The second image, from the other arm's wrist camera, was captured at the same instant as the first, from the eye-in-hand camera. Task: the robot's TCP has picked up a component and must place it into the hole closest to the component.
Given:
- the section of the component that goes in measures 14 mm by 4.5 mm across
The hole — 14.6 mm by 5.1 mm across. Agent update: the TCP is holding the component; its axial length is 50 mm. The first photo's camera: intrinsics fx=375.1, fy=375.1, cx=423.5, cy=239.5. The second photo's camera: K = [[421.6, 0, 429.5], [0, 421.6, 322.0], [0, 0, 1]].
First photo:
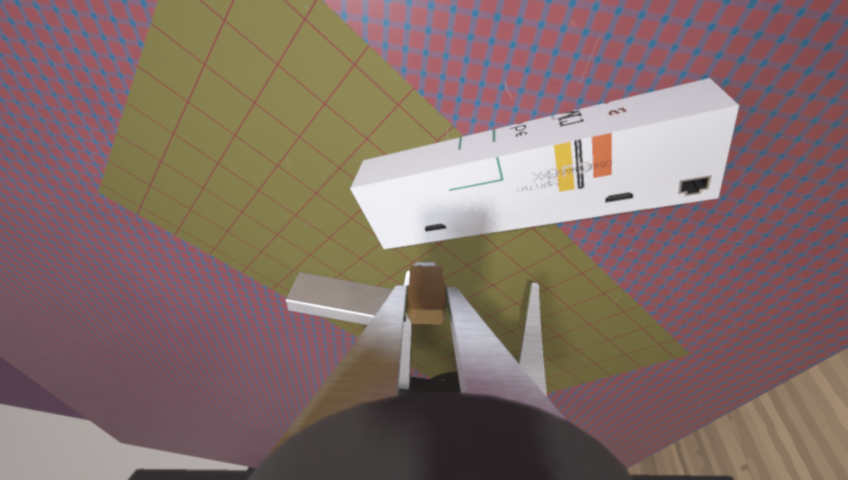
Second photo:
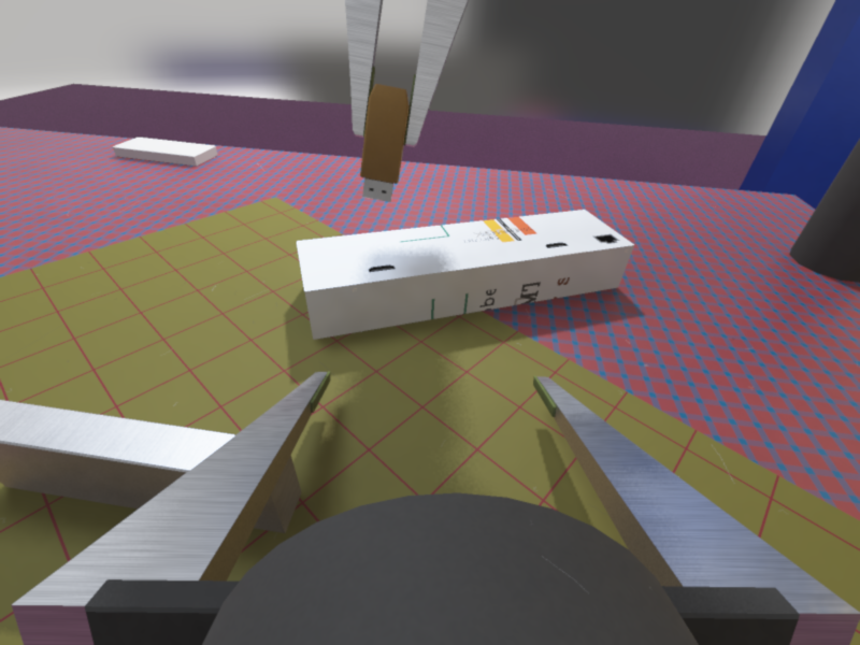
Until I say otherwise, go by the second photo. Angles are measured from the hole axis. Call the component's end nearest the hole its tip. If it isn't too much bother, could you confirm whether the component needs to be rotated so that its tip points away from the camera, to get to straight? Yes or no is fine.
Yes
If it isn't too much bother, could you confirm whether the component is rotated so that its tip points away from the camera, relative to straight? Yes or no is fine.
No
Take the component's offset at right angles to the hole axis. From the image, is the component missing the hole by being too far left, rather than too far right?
Yes
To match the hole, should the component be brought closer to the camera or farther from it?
Closer
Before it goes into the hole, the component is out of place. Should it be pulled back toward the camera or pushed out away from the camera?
Pulled back
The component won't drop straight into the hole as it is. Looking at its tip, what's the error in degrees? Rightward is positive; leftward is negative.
-10°
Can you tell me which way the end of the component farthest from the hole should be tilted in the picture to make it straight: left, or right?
Left
